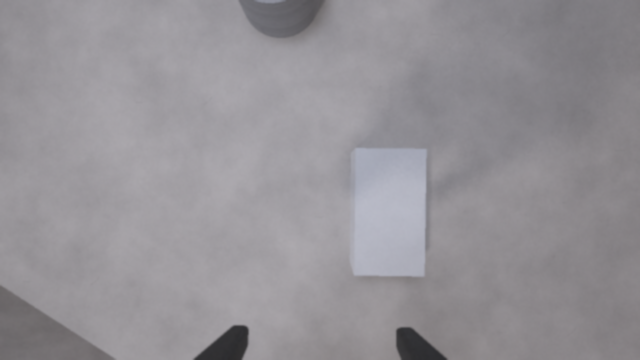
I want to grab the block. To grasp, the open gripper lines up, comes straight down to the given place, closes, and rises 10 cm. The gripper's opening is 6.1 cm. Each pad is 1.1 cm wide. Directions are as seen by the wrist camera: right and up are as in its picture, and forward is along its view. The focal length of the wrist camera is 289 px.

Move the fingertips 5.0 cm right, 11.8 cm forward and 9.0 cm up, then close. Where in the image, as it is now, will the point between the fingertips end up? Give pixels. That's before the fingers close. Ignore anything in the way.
[382, 150]

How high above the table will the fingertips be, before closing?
2.2 cm

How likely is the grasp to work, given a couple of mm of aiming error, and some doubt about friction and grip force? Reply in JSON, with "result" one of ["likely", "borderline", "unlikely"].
{"result": "borderline"}
